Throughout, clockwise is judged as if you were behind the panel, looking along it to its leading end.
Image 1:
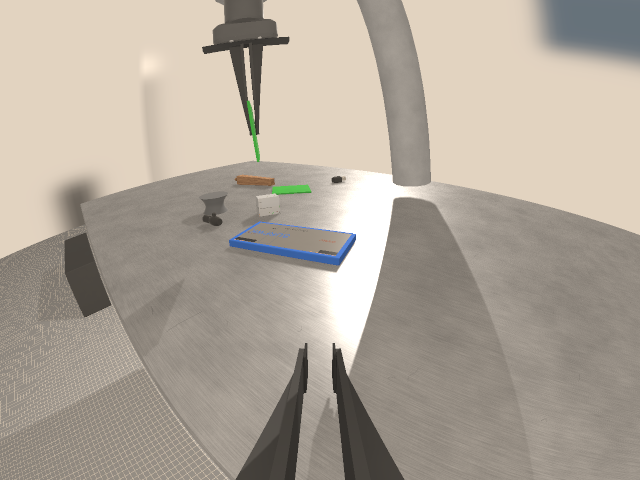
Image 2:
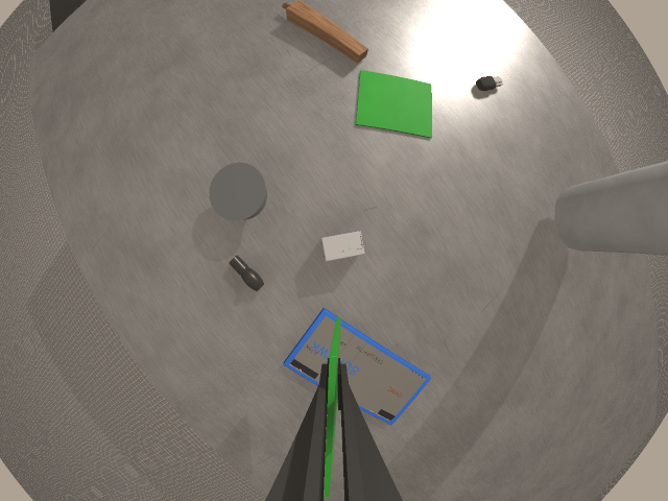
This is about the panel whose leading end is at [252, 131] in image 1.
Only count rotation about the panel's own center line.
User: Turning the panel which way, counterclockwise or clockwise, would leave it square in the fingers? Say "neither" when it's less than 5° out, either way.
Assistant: neither
